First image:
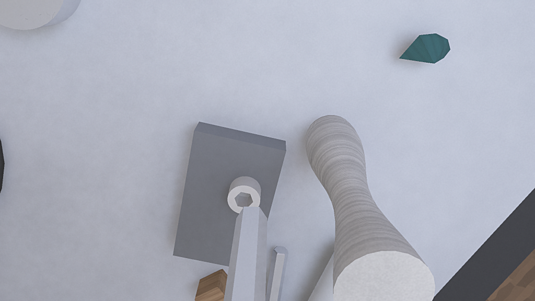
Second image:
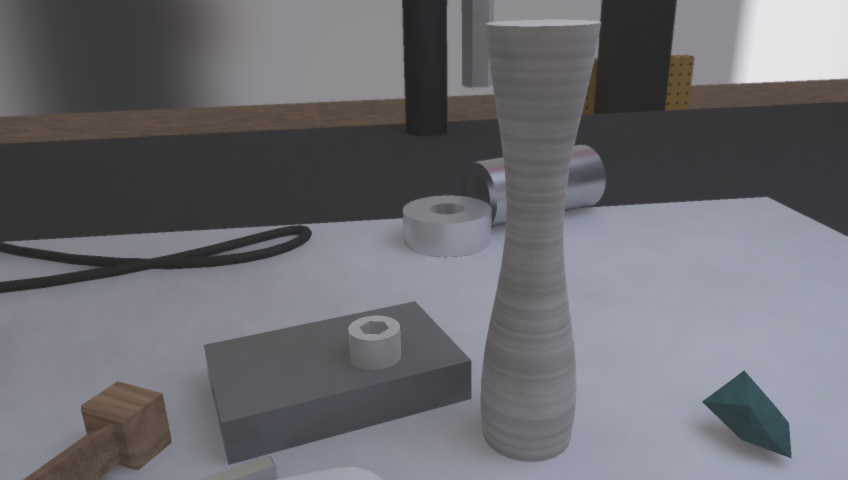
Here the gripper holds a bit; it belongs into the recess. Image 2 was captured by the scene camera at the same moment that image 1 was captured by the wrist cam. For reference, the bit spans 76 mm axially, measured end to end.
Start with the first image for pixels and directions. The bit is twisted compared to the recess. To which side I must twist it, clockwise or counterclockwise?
Clockwise

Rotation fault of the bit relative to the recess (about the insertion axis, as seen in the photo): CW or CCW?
CCW

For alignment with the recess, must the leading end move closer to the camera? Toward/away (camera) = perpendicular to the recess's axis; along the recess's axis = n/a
No

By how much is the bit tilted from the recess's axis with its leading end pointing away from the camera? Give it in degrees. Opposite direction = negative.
0

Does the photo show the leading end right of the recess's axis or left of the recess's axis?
Right

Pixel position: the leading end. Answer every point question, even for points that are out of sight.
(251, 217)

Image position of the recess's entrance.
(243, 200)

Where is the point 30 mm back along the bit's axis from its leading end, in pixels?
(246, 282)

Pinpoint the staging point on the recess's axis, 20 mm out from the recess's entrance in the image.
(240, 220)

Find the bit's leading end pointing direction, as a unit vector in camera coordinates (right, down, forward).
[0.01, -0.39, 0.92]

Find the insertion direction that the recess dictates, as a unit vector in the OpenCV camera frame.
[0.02, -0.38, 0.92]

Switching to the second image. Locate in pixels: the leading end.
(477, 86)

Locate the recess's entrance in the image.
(374, 327)

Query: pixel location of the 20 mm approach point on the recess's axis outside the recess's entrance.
(371, 272)

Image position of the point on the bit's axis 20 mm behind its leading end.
(477, 18)

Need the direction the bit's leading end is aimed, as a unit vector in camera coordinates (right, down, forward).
[0.03, 0.93, 0.37]

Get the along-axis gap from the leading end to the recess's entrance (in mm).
76 mm

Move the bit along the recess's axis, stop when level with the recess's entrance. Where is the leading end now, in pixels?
(476, 306)

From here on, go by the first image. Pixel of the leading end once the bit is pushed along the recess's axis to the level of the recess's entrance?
(260, 134)
